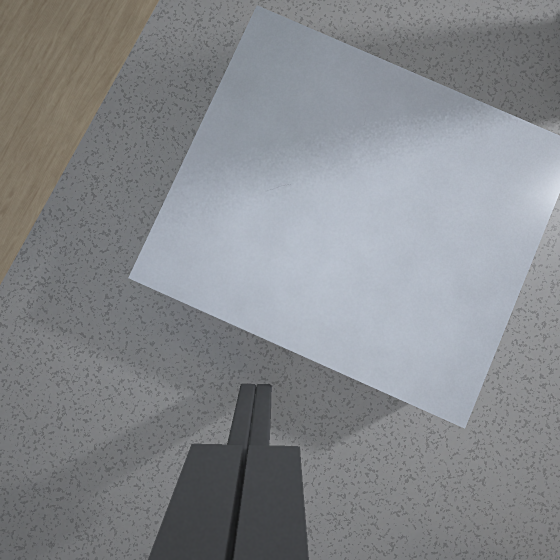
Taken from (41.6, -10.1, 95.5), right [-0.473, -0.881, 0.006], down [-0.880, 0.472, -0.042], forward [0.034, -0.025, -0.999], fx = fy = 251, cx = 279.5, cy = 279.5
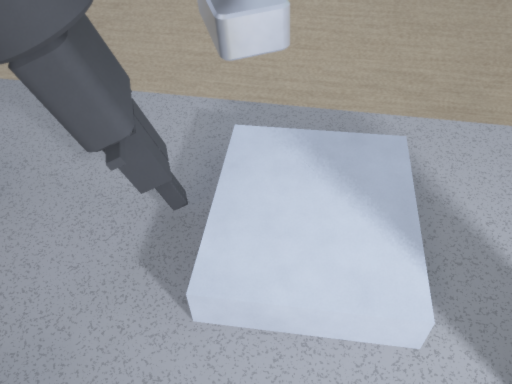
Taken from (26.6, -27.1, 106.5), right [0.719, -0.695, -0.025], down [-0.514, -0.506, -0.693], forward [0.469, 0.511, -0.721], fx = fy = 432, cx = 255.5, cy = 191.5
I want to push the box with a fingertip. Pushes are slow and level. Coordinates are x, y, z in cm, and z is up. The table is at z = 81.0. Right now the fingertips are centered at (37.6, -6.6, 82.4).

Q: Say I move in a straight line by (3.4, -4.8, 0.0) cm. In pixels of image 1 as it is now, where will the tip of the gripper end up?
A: (307, 290)

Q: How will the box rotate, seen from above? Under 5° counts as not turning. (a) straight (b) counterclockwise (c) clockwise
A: a
